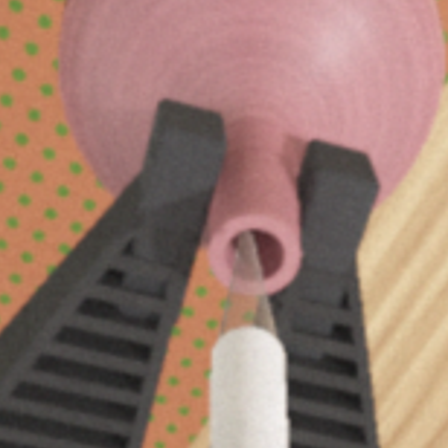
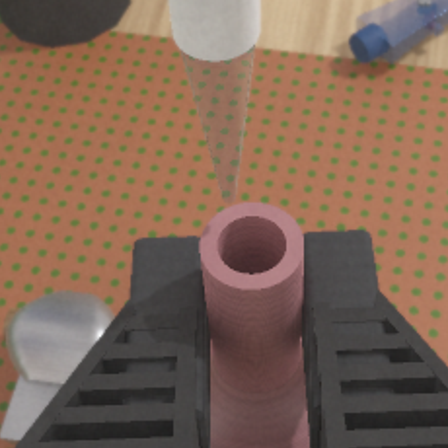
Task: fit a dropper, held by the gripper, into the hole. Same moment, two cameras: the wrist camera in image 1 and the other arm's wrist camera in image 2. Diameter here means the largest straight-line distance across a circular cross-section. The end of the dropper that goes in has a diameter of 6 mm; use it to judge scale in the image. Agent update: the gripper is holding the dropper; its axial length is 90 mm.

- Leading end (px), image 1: (246, 236)
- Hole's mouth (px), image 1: (254, 255)
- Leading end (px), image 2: (229, 198)
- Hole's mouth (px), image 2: (251, 244)
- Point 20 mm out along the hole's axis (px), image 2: (245, 102)
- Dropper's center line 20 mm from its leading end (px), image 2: (217, 45)
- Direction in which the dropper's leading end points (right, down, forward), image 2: [0.02, 0.58, 0.81]
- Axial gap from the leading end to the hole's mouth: 2.7 mm
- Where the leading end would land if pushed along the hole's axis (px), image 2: (230, 214)
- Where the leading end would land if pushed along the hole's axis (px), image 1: (246, 223)

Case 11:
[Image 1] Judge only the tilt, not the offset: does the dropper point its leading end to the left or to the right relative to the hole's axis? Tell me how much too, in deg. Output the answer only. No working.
0.0°

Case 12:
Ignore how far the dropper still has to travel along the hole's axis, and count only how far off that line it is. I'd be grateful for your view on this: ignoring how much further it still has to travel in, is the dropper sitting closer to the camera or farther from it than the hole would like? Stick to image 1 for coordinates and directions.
closer

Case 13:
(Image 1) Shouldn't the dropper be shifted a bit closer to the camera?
No
